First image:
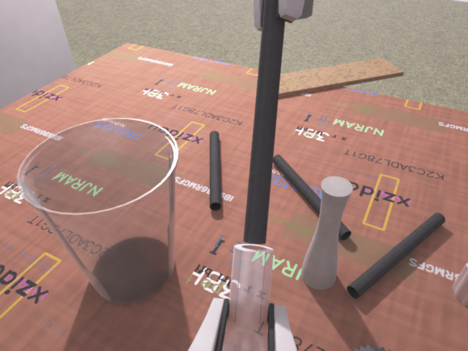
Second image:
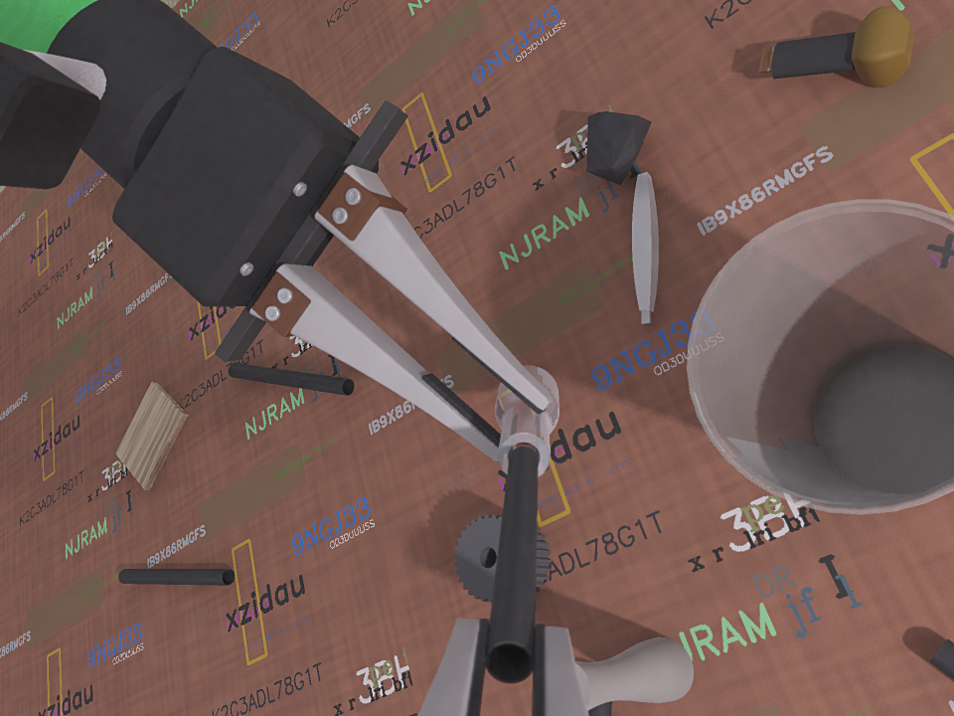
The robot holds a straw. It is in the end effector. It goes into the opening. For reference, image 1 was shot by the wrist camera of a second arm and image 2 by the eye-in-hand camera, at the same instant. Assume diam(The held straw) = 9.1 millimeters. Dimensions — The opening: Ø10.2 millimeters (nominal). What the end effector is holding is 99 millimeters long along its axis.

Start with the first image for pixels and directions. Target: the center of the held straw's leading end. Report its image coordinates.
[254, 242]

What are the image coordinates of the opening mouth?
[253, 247]

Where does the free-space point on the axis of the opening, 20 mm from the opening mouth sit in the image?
[258, 198]

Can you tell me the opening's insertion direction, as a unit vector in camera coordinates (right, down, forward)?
[-0.09, 1.00, -0.01]

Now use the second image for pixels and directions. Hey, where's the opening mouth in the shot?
[523, 457]

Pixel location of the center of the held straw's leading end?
[523, 460]

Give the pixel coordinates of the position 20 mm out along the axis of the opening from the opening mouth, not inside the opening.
[522, 483]

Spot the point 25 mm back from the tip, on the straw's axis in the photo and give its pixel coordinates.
[521, 494]

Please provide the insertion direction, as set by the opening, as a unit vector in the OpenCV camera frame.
[0.08, -0.25, 0.96]

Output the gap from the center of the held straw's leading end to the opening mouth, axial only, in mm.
2.2 mm

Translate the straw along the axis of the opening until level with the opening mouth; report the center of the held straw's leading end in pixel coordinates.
[523, 457]

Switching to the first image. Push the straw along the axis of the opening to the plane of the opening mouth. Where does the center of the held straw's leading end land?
[253, 247]
